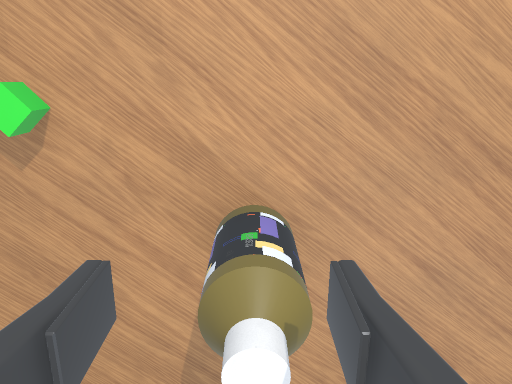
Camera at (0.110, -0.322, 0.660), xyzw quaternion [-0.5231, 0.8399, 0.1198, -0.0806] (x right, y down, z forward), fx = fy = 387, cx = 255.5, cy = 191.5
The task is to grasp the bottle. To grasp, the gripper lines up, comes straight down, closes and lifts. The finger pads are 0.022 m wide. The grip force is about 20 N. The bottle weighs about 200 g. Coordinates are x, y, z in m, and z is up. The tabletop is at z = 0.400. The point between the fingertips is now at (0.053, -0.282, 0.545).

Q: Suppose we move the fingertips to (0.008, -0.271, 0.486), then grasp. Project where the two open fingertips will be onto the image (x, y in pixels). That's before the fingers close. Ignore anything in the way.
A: (180, 307) and (320, 307)

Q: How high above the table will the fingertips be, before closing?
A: 0.086 m

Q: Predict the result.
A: It's held firmly, and lifts cleanly.
